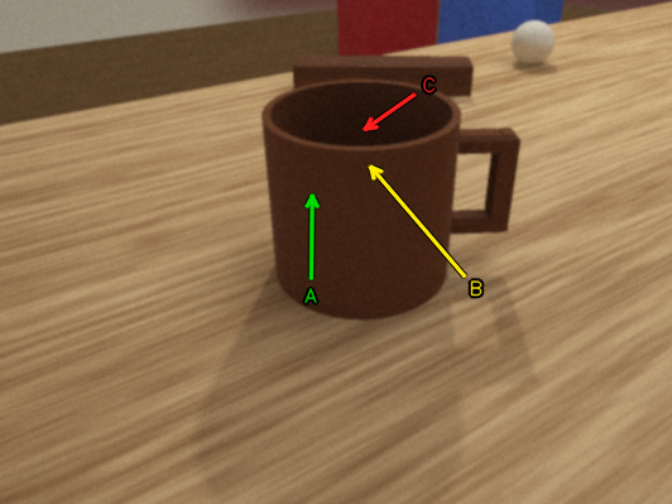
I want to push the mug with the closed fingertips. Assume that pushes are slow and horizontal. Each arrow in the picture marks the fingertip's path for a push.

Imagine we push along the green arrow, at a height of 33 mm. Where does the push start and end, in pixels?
From [311, 278] to [312, 196]

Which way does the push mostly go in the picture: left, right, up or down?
up

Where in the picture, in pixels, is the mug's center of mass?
[373, 205]

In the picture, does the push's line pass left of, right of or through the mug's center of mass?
Left of it

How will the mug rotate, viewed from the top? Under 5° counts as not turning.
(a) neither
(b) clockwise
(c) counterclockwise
b
